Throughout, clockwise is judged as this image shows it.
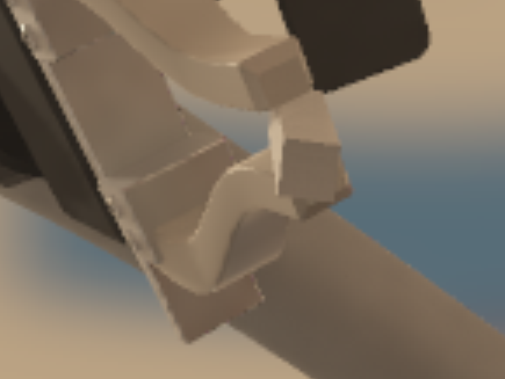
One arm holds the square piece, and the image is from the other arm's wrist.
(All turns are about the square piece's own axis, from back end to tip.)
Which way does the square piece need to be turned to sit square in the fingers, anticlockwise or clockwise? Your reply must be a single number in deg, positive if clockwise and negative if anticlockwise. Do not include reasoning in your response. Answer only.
-28.1
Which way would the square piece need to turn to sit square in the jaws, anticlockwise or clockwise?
anticlockwise
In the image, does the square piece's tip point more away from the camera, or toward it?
toward
